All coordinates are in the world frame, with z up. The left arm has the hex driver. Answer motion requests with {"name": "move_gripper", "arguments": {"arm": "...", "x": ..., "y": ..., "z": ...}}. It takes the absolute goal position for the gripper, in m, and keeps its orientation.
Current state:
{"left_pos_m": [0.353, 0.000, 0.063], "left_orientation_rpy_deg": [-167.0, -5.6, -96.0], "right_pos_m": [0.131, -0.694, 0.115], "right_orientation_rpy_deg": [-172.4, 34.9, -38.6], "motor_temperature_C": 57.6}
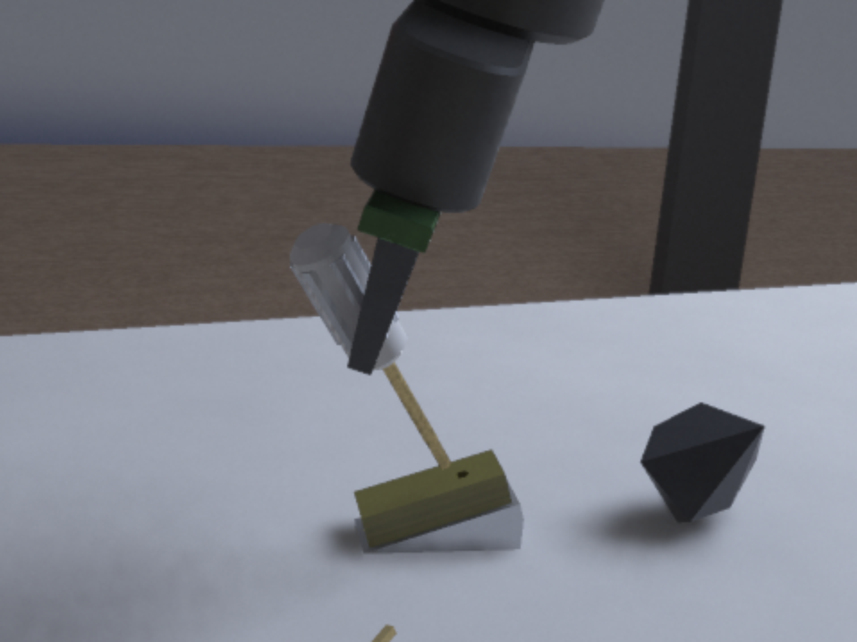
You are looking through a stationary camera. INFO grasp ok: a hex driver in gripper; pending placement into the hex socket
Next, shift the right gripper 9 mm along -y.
{"name": "move_gripper", "arguments": {"arm": "right", "x": 0.131, "y": -0.703, "z": 0.115}}
